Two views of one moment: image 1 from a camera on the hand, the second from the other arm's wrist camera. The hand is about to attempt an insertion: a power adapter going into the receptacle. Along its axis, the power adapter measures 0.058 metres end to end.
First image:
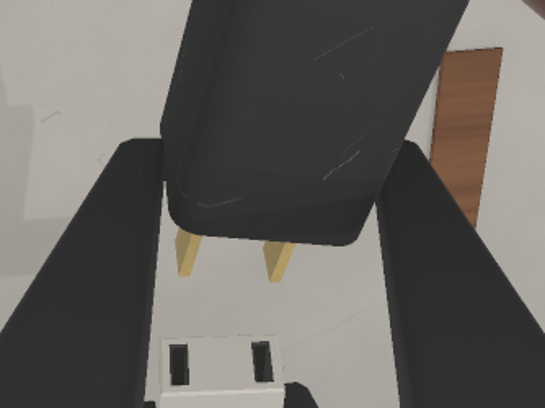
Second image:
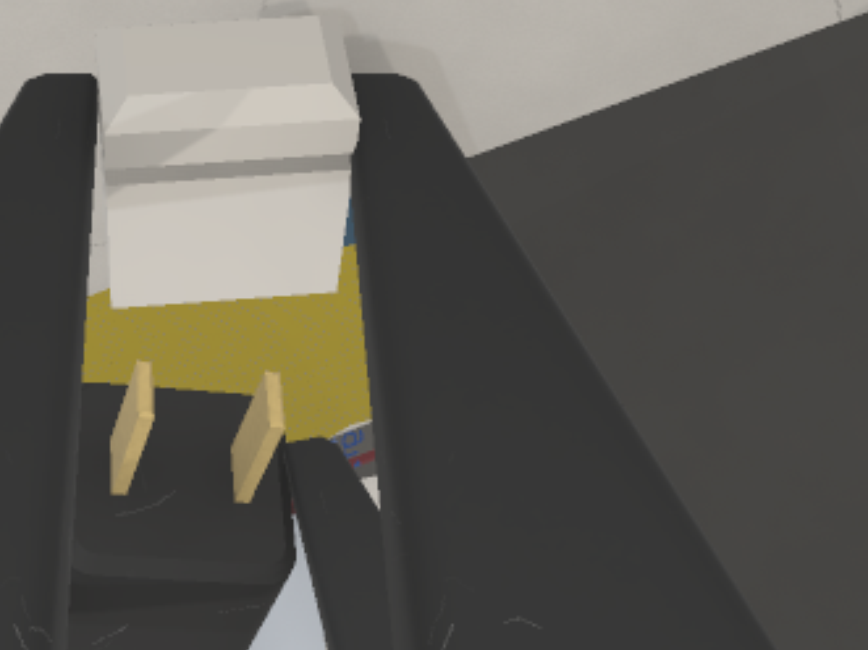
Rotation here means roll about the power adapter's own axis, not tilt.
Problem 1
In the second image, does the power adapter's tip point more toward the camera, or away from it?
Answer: Toward

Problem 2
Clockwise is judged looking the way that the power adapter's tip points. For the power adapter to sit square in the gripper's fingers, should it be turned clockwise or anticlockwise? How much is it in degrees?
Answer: Clockwise, 8°
